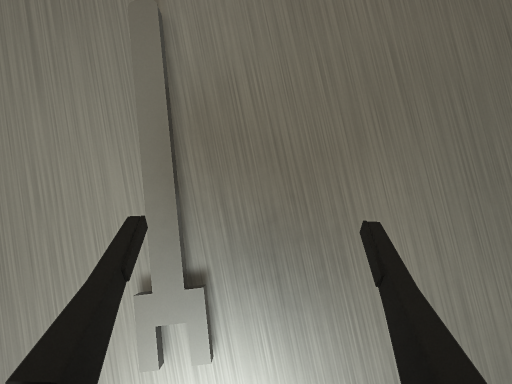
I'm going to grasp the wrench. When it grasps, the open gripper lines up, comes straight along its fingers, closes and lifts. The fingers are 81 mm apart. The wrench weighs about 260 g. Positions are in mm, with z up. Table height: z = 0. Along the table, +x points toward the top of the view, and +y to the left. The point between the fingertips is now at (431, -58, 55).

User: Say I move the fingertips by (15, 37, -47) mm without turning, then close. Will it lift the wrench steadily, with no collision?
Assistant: Yes.

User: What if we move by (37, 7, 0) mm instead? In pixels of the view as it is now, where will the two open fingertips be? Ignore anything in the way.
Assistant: (131, 125) and (340, 129)

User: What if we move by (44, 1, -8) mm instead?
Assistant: (152, 115) and (349, 119)

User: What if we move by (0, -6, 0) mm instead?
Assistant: (163, 221) and (377, 226)

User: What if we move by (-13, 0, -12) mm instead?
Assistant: (154, 252) and (353, 257)

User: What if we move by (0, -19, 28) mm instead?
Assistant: (181, 220) and (453, 226)

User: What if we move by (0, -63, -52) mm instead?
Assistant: (297, 222) and (450, 225)
